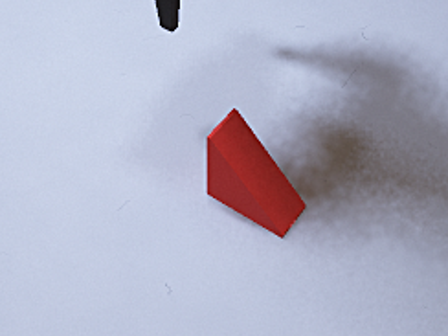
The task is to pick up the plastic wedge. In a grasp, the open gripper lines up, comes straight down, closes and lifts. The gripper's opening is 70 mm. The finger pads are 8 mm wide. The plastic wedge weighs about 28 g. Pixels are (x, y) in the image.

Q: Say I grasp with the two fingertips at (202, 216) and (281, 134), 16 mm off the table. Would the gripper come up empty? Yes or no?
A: No
